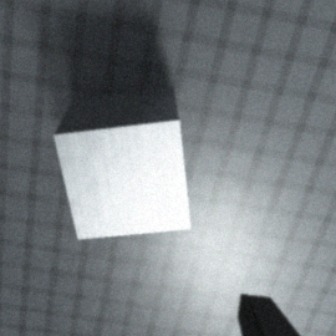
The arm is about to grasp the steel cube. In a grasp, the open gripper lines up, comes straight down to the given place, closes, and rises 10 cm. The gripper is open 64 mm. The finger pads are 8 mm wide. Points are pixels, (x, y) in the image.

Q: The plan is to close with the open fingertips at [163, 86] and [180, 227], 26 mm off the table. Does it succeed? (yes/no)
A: yes
